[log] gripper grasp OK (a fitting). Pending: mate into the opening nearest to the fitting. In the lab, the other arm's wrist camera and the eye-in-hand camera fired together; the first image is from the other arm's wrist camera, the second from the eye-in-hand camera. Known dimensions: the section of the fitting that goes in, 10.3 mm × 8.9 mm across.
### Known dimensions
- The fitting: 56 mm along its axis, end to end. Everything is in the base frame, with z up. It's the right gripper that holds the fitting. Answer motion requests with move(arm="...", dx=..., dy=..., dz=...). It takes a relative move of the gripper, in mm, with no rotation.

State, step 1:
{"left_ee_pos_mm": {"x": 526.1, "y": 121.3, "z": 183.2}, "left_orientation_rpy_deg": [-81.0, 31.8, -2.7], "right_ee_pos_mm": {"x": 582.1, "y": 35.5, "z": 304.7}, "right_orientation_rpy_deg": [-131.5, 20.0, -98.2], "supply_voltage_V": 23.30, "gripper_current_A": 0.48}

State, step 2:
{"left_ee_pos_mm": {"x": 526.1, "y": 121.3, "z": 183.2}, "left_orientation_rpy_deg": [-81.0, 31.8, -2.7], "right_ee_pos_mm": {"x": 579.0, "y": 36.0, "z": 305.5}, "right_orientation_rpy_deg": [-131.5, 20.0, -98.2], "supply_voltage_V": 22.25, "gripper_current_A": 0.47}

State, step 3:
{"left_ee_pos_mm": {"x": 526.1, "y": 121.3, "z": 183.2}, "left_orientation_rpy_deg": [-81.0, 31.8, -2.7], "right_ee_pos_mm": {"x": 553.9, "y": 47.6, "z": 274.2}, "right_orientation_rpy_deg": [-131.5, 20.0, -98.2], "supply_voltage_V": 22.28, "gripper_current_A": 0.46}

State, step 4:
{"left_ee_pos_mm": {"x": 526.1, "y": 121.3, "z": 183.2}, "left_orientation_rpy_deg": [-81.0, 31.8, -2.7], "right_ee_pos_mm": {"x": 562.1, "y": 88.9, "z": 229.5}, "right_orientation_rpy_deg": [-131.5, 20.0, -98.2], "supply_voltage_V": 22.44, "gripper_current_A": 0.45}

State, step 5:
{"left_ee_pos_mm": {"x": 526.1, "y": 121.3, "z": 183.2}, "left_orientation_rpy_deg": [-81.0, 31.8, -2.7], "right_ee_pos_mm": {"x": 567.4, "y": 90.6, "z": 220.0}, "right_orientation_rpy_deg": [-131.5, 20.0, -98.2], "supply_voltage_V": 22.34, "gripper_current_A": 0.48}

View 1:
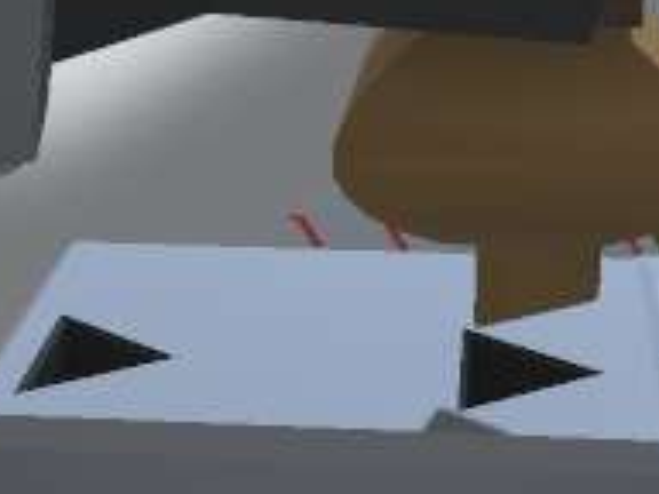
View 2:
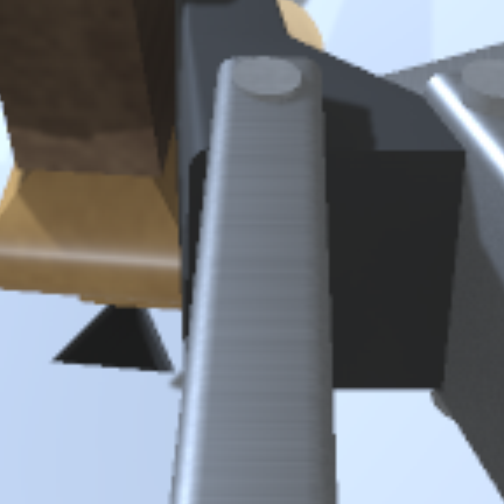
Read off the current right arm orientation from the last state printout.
[-131.5, 20.0, -98.2]

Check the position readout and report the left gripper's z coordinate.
183.2 mm
